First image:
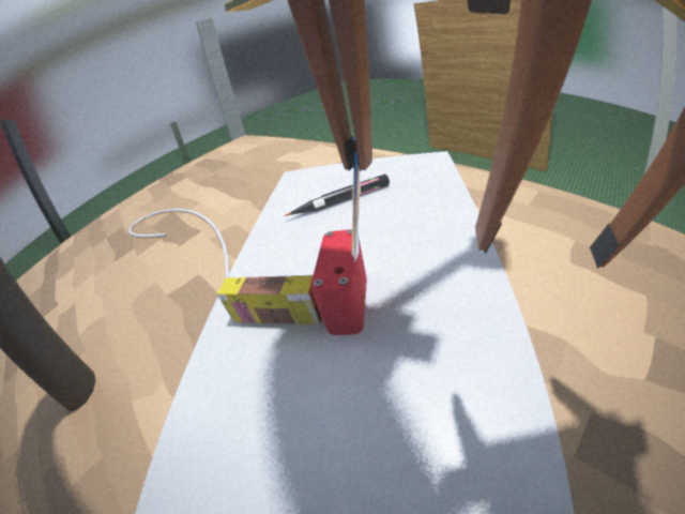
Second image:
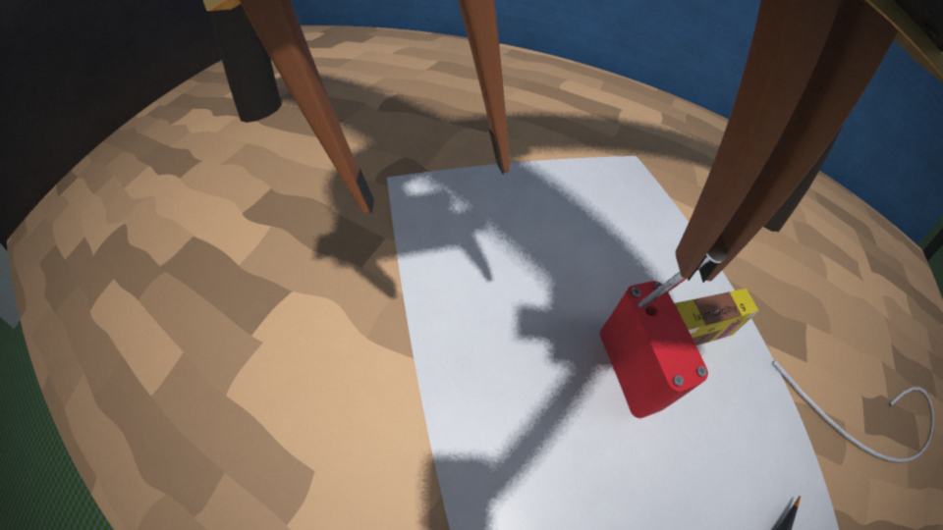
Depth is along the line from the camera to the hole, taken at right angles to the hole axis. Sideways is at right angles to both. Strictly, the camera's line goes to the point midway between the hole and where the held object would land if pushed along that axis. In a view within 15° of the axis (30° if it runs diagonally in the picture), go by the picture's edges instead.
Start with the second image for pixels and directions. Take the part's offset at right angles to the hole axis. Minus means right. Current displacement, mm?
6 mm
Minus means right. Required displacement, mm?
-6 mm
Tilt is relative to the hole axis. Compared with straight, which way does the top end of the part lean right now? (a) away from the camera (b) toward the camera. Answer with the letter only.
b
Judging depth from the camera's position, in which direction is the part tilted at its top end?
Toward the camera's position
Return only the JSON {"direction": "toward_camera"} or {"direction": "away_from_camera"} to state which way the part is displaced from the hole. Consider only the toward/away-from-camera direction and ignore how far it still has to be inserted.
{"direction": "toward_camera"}
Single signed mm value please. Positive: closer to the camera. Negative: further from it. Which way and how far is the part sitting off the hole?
10
